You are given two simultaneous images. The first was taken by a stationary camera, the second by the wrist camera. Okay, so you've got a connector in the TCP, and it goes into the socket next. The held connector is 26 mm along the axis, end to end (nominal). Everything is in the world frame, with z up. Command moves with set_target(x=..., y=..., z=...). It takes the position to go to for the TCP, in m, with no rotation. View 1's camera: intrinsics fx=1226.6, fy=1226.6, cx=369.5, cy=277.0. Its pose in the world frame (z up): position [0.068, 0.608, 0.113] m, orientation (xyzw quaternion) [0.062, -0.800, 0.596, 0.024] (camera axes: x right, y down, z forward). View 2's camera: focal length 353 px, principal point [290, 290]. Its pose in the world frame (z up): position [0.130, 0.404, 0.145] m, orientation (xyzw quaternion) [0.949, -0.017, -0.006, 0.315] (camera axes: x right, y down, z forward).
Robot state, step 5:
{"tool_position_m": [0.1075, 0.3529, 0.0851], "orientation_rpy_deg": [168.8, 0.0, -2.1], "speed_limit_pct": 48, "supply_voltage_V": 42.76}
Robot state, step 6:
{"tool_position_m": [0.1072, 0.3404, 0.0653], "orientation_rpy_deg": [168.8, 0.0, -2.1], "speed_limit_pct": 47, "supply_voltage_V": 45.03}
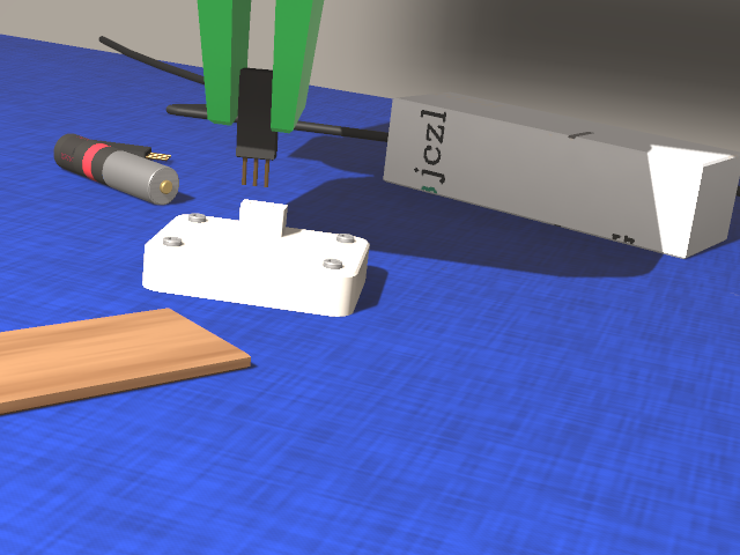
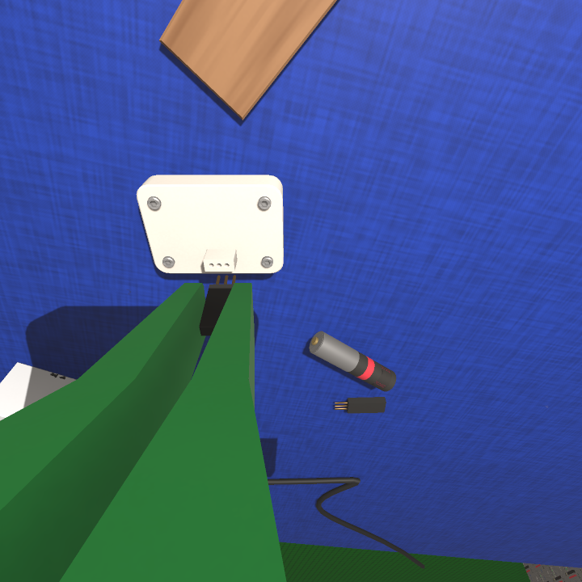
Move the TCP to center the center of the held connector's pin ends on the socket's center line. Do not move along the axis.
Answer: set_target(x=0.1045, y=0.3424, z=0.0653)
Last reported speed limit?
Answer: 47%
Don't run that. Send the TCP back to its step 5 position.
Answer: set_target(x=0.1075, y=0.3529, z=0.0851)
